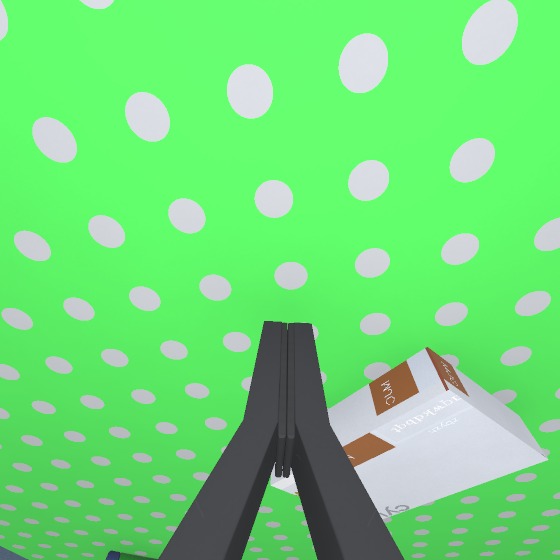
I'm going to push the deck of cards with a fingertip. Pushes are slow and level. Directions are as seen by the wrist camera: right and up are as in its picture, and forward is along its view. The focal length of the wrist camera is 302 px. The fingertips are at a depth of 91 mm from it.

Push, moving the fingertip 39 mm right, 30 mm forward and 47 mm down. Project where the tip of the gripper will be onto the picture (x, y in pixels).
(383, 445)

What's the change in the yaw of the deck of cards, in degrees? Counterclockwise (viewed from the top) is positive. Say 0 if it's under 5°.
0
